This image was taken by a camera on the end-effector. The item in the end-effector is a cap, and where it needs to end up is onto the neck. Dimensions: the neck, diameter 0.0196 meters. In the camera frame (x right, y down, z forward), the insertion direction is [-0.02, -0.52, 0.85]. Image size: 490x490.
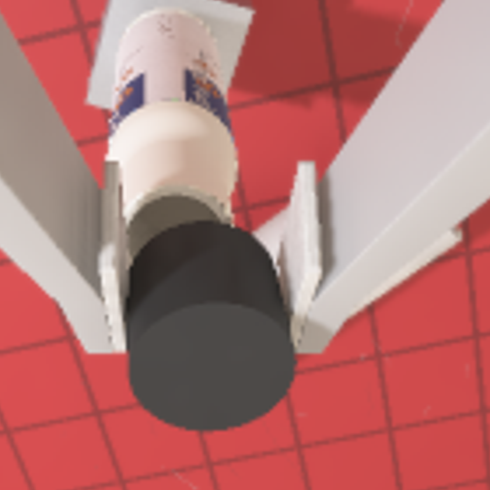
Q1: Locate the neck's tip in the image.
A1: (175, 238)
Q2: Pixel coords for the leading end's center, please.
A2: (201, 283)
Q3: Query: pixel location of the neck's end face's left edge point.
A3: (115, 242)
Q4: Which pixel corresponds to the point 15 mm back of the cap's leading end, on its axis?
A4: (209, 344)
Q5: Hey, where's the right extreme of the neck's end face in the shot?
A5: (234, 235)
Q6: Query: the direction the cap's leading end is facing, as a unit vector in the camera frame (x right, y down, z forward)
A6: [-0.05, -0.59, 0.81]
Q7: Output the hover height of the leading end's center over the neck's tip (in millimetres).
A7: 8.8
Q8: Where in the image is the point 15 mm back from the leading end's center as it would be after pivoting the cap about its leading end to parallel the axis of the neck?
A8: (206, 337)
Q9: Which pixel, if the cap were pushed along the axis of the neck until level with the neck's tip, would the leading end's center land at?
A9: (199, 256)
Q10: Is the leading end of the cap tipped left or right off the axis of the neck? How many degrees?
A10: 1° left
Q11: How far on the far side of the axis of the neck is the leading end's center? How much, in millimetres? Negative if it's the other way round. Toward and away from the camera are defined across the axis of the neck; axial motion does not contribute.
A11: 3.5
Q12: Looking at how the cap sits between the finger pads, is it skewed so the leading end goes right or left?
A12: Left
